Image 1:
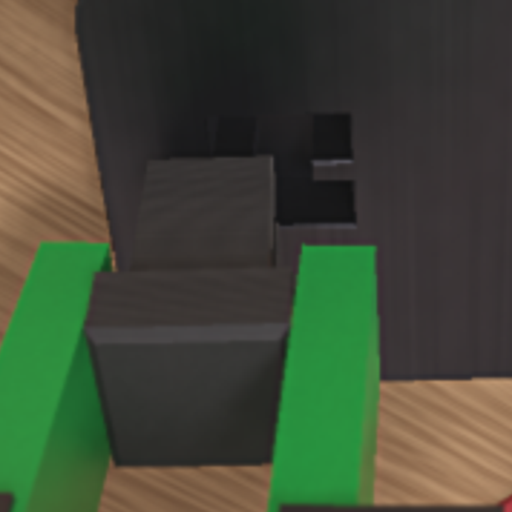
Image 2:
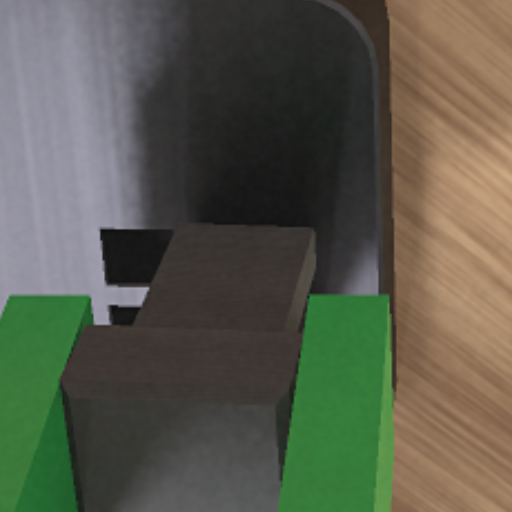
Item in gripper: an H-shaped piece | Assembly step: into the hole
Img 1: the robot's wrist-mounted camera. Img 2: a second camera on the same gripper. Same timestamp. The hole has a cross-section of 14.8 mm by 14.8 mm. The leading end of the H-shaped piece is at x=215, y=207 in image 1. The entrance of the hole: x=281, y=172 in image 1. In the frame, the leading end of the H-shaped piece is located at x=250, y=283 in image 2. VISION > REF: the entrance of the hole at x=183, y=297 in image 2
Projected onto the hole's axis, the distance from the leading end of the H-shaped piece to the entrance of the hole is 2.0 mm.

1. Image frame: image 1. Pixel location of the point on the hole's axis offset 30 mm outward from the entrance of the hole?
x=264, y=375
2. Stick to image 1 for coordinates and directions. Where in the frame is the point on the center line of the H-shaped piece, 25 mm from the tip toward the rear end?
x=200, y=370
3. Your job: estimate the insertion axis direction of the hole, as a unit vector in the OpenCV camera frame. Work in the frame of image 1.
[-0.04, -0.56, 0.83]
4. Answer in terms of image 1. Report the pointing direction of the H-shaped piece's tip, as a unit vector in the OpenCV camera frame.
[-0.07, -0.54, 0.84]
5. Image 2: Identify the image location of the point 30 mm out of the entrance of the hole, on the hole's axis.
x=110, y=491
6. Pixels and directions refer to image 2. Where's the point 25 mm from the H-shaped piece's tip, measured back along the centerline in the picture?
x=193, y=446
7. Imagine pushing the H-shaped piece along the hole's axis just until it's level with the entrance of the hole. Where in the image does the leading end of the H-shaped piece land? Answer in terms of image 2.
x=253, y=272
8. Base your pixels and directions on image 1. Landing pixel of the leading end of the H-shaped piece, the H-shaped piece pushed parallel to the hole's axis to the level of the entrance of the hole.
x=217, y=195
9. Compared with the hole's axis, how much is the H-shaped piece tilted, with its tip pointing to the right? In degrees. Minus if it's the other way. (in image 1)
-1
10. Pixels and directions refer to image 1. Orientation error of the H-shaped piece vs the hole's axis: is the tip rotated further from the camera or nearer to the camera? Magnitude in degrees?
further, 2°
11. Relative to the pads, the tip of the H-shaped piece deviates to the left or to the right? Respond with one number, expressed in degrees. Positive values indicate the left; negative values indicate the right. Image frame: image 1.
4
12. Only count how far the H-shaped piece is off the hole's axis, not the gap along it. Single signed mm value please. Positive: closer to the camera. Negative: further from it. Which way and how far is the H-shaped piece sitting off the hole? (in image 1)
-4.2
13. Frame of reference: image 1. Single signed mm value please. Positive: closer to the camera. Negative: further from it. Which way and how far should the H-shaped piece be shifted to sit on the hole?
4.2
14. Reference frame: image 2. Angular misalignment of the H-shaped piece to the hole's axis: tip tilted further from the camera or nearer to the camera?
nearer
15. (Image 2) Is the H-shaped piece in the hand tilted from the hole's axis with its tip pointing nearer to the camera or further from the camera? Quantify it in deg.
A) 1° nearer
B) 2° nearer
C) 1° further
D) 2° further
B
